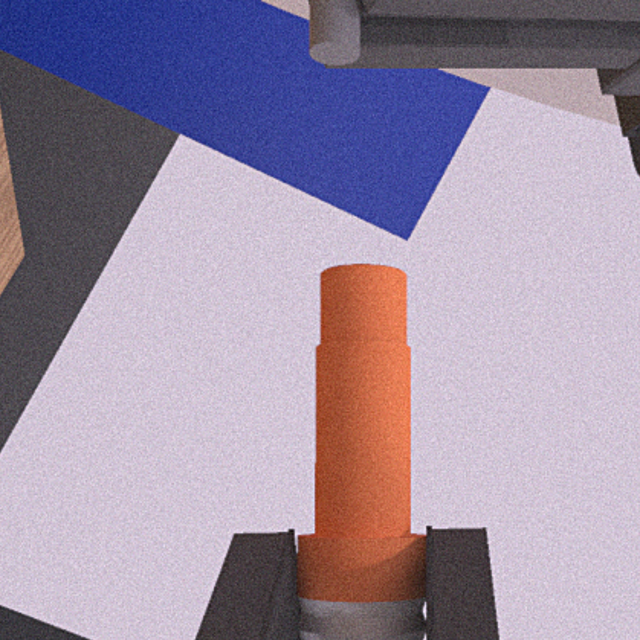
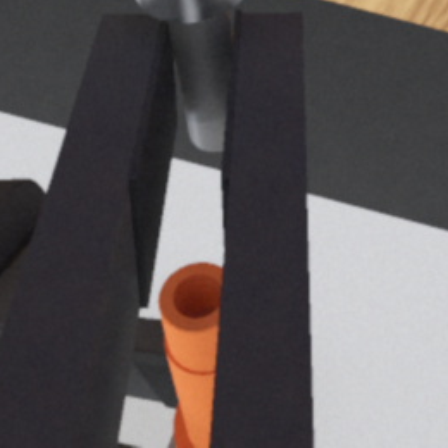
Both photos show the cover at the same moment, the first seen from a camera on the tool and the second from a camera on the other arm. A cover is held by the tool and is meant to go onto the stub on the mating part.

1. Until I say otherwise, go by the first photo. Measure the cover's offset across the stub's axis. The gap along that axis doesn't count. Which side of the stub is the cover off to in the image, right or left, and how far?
Right, 5.3 mm
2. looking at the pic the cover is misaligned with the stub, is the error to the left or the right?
to the right
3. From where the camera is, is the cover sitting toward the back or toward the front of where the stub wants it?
front
